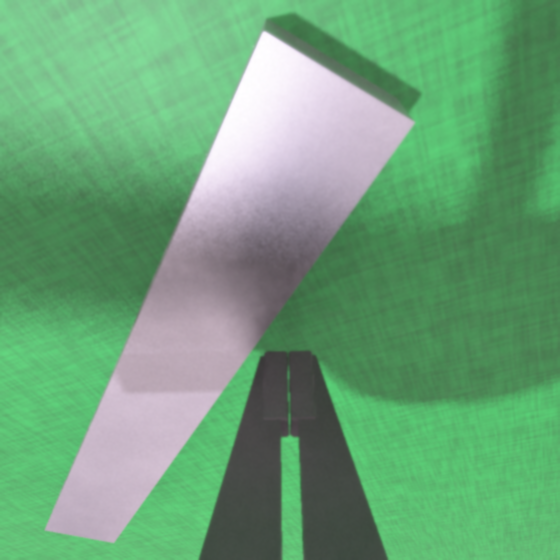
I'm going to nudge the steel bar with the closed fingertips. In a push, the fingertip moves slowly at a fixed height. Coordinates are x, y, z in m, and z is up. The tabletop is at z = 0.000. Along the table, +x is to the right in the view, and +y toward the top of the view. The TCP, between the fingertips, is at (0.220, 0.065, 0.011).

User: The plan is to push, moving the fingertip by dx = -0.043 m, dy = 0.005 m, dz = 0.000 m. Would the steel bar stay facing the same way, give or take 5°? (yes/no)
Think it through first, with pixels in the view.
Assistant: The push goes from (288, 359) to (138, 347).
In the view, it goes mostly left.
The center of mass is at (158, 390). Projected to the push's height, it's at (156, 398).
The push's line passes above the center of mass.
Pushing left, above the center of mass, turns it counterclockwise.
Answer: no

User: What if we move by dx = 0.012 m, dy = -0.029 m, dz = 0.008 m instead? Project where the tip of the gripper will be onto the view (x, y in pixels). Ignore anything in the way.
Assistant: (324, 437)

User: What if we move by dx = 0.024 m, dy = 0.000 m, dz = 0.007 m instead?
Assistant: (372, 378)
